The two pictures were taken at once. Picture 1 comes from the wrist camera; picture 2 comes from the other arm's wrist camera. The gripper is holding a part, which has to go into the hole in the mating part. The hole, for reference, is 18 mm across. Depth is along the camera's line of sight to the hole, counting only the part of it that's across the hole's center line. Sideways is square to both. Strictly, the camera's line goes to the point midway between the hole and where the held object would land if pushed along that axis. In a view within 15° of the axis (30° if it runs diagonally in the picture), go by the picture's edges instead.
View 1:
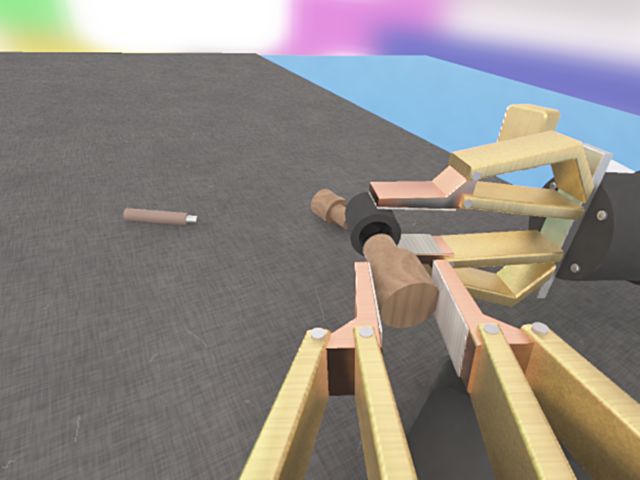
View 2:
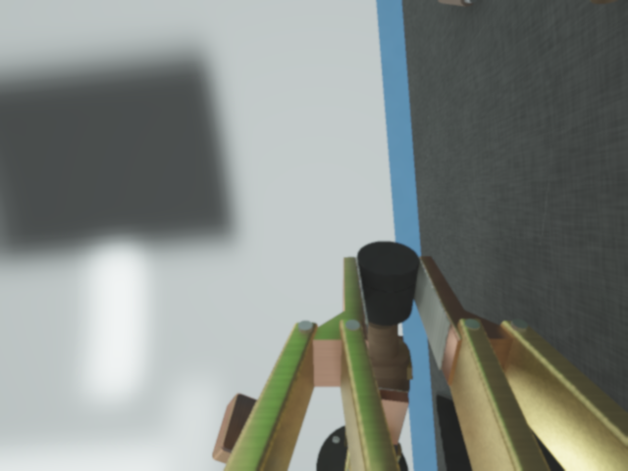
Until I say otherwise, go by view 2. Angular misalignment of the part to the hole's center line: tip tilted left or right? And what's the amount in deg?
Left, 7 degrees
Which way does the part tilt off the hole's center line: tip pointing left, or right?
Left
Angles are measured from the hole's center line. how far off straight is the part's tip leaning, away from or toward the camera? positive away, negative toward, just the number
+8°
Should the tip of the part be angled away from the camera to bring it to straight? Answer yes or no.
no
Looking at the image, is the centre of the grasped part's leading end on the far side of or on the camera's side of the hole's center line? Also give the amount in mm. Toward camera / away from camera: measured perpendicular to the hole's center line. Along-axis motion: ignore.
Far side, 1 mm
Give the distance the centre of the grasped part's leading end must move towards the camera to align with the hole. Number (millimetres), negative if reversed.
1
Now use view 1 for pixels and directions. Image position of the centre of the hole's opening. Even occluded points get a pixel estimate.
(376, 236)
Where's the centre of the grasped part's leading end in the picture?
(378, 246)
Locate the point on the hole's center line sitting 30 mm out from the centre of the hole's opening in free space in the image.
(388, 270)
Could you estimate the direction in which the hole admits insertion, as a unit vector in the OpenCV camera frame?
[-0.07, -0.51, 0.86]
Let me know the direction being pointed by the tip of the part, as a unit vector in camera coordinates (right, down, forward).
[-0.22, -0.58, 0.78]
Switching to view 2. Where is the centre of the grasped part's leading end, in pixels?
(381, 319)
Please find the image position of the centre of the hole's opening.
(383, 305)
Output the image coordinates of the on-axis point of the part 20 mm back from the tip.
(383, 352)
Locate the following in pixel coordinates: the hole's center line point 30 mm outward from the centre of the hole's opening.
(378, 350)
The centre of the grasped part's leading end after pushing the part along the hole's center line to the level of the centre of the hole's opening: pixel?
(383, 304)
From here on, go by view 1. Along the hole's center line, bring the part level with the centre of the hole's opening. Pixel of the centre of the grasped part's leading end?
(374, 236)
